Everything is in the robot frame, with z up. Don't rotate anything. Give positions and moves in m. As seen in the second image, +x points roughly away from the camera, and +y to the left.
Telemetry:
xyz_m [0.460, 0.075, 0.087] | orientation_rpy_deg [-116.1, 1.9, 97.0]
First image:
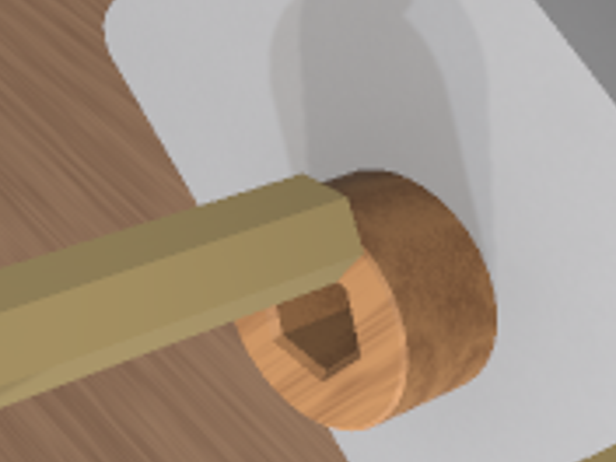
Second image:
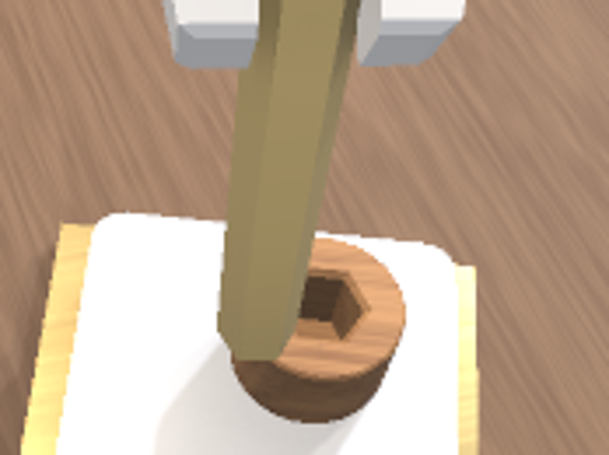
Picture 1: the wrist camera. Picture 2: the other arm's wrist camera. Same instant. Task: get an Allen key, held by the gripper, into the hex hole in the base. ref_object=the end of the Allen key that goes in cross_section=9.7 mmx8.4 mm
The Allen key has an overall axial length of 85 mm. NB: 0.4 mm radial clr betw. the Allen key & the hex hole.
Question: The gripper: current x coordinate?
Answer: 0.460
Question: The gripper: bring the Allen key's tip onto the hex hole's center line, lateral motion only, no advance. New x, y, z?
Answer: [0.465, 0.067, 0.087]
